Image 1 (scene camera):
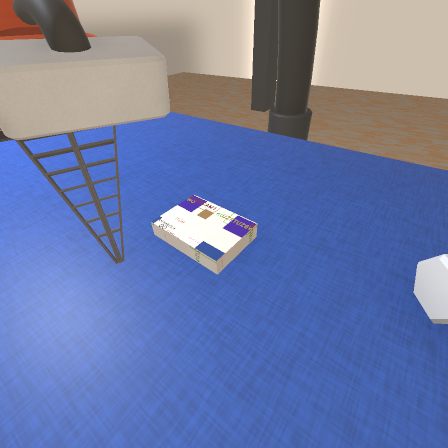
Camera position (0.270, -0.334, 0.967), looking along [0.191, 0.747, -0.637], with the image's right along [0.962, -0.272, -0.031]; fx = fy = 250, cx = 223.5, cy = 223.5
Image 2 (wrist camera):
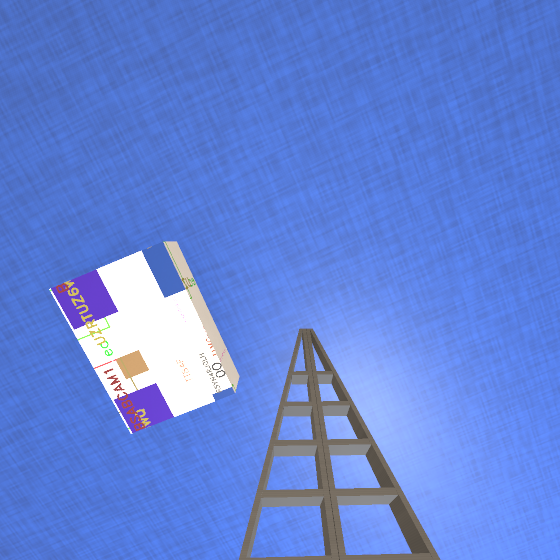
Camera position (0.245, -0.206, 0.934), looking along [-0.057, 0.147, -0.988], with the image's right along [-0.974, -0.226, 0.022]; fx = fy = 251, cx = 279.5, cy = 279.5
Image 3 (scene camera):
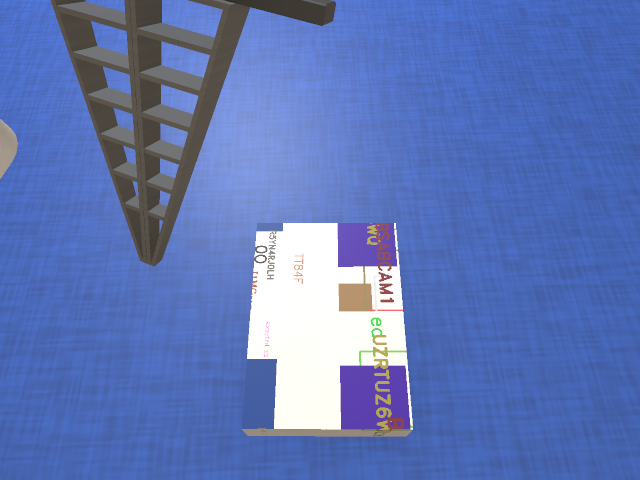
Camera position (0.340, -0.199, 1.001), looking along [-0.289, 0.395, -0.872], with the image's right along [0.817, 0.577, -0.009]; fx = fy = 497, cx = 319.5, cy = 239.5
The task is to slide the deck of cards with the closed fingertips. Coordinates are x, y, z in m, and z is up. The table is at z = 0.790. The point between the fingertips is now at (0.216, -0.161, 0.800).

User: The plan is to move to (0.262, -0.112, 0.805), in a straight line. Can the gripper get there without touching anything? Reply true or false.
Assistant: false

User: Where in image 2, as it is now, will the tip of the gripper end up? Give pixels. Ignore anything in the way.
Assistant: (205, 400)
